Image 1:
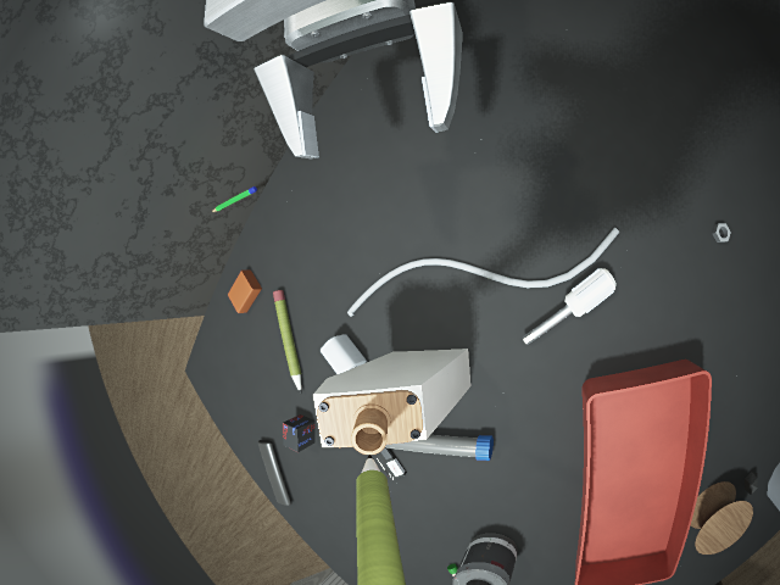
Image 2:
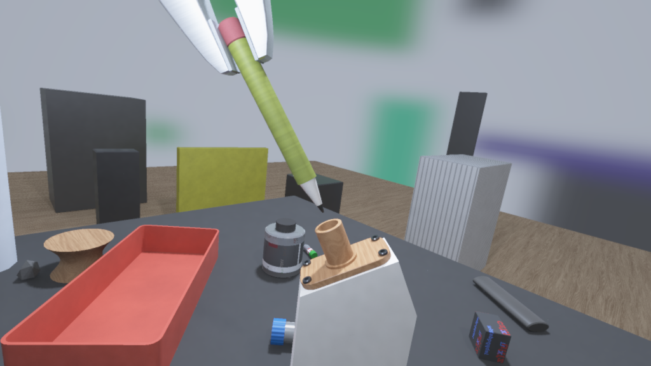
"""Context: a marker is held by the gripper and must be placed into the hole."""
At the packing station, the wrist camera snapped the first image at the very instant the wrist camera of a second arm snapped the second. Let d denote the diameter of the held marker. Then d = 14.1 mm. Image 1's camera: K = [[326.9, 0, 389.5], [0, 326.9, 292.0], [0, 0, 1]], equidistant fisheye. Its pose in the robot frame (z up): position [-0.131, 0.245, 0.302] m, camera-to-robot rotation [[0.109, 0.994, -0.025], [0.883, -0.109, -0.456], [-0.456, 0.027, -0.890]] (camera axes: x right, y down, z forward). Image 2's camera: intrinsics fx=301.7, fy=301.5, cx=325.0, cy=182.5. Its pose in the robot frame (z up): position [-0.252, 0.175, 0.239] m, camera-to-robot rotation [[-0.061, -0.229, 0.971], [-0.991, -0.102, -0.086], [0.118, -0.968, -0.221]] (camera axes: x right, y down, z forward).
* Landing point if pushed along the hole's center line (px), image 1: (370, 449)
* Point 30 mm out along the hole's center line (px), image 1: (364, 465)
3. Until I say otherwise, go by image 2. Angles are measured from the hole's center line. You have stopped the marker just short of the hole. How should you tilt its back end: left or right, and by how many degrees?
Right, 5°
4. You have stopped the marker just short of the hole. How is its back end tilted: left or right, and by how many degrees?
Left, 5°
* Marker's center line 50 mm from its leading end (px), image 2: (290, 147)
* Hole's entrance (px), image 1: (368, 439)
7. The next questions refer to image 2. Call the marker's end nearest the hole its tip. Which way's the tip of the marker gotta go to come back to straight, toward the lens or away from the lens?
Away
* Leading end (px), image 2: (323, 212)
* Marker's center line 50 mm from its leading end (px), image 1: (374, 516)
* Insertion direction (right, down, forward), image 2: [0.34, 0.91, 0.24]
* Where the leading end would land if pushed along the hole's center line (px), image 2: (327, 222)
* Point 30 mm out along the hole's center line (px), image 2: (312, 185)
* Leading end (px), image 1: (369, 455)
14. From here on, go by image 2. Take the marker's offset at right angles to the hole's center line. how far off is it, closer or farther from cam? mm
farther, 6.1 mm
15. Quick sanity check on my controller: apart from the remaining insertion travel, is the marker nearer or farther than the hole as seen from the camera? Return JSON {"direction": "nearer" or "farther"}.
{"direction": "farther"}
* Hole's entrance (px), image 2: (327, 225)
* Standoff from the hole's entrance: 7.9 mm
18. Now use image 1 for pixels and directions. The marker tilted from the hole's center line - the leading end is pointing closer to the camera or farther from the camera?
Closer
